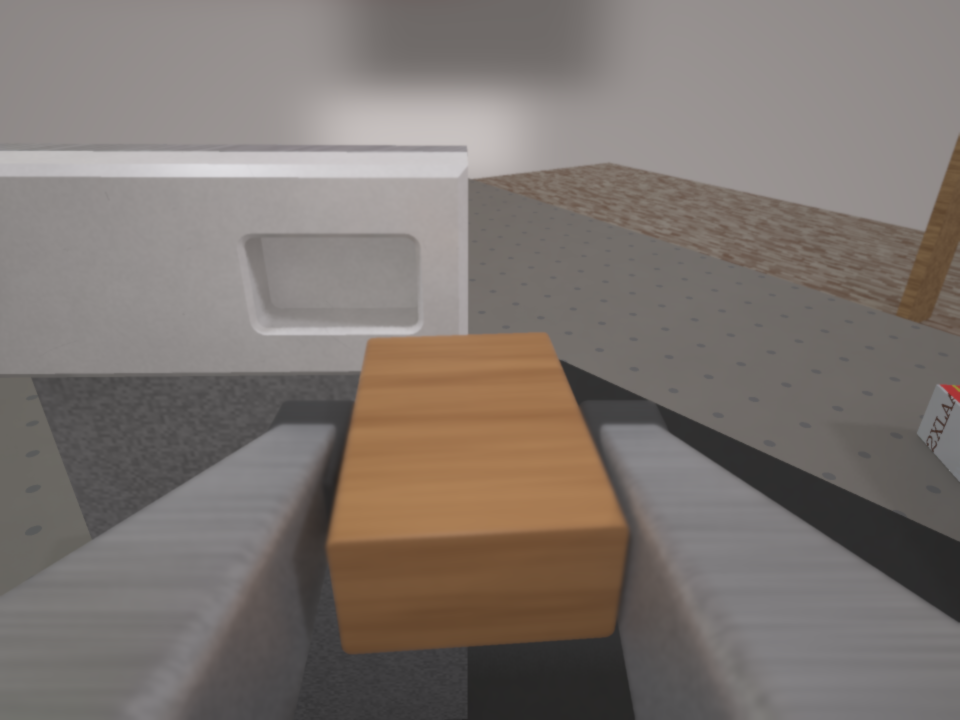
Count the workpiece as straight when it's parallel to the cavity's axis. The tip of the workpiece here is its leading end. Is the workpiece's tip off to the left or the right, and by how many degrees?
The left, 2°
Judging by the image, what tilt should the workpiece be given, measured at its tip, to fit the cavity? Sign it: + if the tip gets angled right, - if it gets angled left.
2°
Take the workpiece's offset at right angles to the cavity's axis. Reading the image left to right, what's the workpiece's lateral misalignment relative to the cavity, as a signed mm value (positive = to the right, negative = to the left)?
+21 mm
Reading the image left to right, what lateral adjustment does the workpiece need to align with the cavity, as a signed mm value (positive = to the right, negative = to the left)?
-21 mm
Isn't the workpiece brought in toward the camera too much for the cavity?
No
